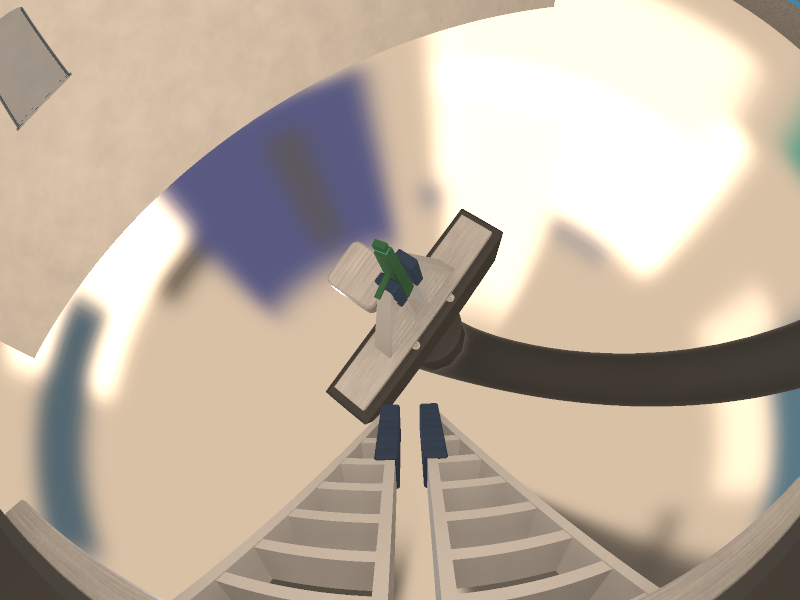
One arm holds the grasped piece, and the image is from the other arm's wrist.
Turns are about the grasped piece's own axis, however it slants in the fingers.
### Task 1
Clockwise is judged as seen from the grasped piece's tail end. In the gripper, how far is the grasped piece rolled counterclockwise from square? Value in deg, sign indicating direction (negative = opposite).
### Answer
-12
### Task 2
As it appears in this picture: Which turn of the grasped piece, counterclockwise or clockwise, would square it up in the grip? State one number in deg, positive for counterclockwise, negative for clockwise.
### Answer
-12
